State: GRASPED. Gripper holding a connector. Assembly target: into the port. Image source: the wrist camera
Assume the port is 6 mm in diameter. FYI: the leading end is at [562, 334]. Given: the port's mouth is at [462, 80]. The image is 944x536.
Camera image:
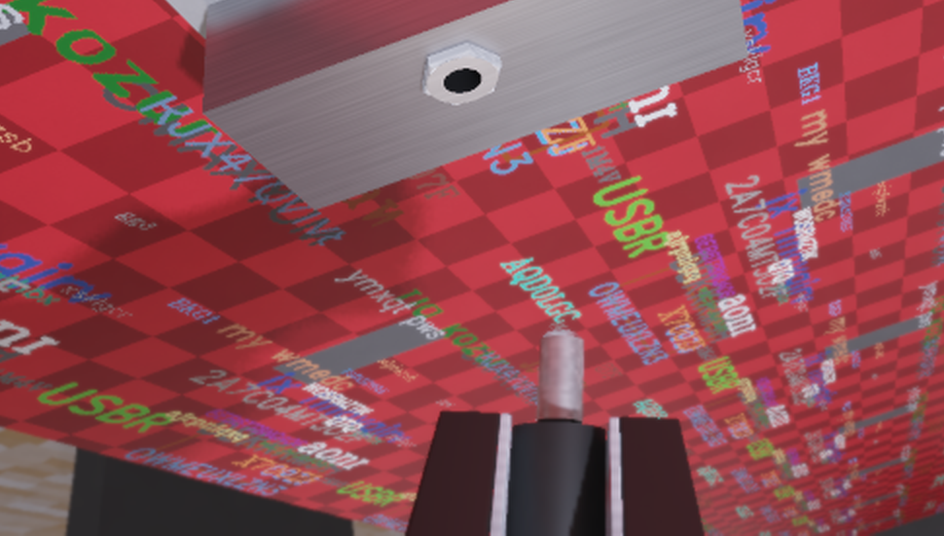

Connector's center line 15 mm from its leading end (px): [557, 466]
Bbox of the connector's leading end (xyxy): [546, 330, 577, 337]
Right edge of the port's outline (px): [481, 76]
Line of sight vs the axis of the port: 51°
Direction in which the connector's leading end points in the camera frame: [0.03, -0.85, 0.52]
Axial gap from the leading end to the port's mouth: 4.3 cm
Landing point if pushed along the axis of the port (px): [501, 72]
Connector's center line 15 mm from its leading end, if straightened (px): [591, 459]
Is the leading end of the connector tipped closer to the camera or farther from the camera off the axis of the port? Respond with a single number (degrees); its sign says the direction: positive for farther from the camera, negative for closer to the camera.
-7
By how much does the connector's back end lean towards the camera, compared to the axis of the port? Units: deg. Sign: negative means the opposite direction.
-7
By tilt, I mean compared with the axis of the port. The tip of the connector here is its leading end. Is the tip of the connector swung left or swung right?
It's swung right.
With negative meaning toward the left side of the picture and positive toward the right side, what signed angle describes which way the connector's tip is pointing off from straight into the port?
+15°
